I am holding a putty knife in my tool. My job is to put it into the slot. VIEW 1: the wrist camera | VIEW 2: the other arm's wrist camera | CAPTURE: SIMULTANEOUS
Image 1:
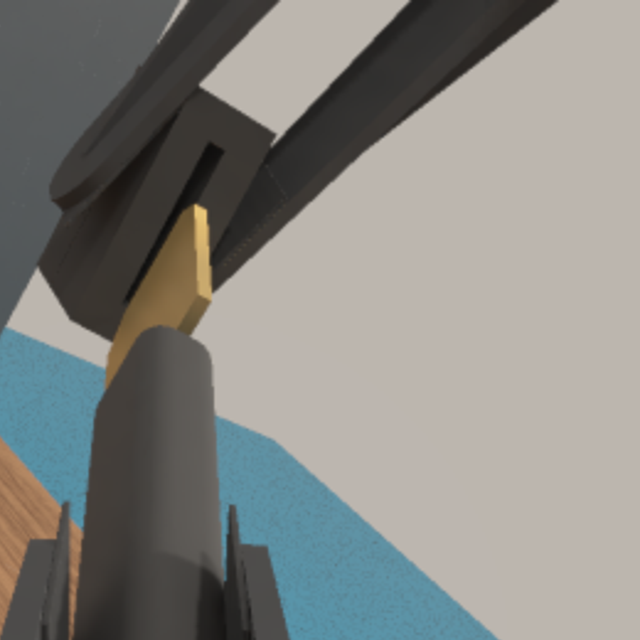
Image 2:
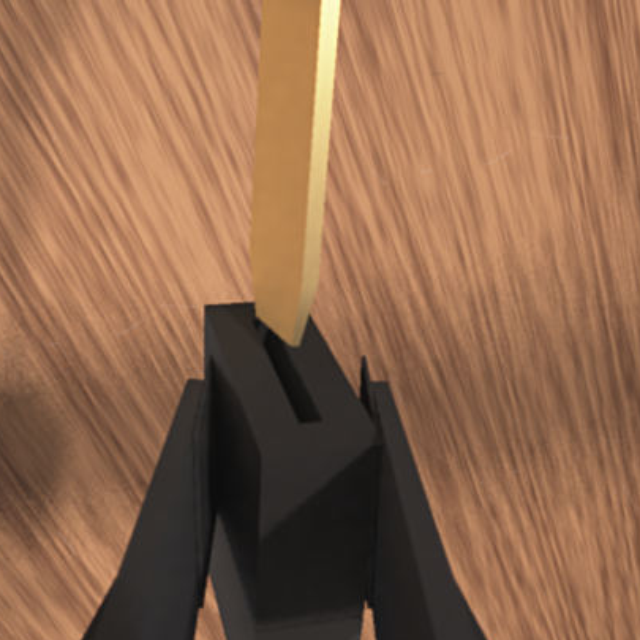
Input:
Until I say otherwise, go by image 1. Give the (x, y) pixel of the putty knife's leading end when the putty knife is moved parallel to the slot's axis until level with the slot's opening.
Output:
(153, 262)

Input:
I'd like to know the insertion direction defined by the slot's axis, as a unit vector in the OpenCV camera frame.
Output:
[-0.18, -0.42, 0.89]

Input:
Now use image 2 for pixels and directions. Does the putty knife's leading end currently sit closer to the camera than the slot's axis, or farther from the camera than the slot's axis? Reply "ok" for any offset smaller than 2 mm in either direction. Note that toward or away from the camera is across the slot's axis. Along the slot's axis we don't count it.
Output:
Farther

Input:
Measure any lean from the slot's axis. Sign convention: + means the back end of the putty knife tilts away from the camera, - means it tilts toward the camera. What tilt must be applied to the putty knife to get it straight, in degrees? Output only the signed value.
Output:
-15

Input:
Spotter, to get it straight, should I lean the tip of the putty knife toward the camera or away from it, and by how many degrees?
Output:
Away from the camera, 15°

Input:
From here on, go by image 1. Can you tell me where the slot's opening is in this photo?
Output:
(172, 228)

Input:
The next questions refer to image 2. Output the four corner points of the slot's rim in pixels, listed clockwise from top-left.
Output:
(251, 320), (271, 318), (323, 421), (299, 423)

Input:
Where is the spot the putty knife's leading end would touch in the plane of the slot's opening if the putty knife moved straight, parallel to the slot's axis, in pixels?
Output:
(275, 345)

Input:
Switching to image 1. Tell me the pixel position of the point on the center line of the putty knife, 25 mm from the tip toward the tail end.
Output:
(154, 333)

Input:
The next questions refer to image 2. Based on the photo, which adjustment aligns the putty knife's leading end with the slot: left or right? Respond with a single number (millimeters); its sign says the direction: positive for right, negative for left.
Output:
+1.2

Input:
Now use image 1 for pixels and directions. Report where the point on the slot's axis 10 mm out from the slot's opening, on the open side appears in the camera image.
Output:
(186, 240)

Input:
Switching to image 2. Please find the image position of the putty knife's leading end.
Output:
(276, 330)

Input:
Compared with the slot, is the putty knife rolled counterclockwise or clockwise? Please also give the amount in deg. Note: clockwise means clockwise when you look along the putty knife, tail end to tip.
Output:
1° counterclockwise

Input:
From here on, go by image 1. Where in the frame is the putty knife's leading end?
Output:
(156, 264)

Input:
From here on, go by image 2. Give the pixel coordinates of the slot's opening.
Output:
(284, 366)

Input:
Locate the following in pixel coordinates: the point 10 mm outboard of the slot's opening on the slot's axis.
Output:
(287, 291)

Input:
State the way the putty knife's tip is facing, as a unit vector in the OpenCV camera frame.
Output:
[-0.07, 0.95, 0.32]

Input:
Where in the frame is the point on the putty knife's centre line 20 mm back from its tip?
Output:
(286, 164)

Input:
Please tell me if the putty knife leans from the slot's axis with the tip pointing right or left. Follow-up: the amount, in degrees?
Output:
1° left

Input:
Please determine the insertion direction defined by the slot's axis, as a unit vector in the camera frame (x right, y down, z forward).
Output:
[-0.05, 0.84, 0.55]

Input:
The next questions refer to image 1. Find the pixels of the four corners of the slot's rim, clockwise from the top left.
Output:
(208, 140), (225, 150), (137, 313), (121, 304)
